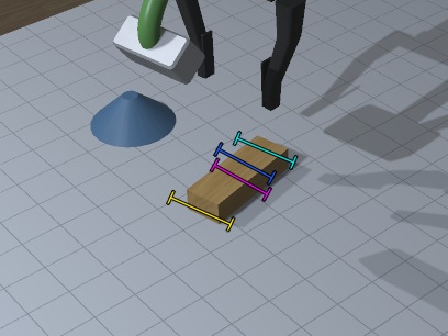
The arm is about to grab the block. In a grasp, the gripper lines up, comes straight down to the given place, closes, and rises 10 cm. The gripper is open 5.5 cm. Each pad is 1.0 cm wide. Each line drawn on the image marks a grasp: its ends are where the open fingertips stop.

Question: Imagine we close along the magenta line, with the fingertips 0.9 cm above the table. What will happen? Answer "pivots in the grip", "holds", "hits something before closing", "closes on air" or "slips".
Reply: holds
